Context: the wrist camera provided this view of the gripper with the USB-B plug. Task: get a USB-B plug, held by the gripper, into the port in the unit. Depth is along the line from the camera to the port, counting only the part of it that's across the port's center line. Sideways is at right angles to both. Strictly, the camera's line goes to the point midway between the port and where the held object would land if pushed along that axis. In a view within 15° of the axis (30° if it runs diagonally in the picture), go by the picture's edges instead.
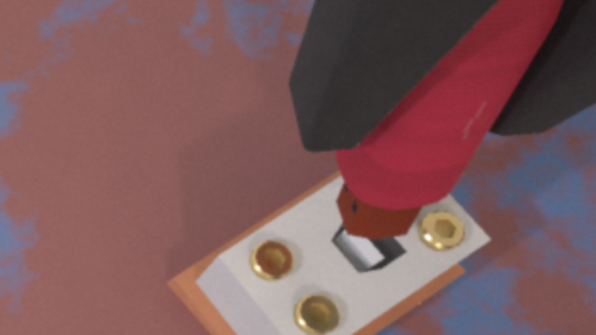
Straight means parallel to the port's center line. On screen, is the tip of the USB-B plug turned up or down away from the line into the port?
down

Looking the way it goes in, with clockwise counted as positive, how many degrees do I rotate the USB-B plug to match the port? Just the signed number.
-29

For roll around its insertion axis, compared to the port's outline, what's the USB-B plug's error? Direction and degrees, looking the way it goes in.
Clockwise 29°

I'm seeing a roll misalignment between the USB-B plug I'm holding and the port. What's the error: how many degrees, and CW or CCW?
29° CW

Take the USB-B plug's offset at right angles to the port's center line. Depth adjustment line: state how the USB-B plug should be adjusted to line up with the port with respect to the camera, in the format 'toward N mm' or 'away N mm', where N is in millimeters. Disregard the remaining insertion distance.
away 1.5 mm

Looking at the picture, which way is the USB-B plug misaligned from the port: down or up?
Up

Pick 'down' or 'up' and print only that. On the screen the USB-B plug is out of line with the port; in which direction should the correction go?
down
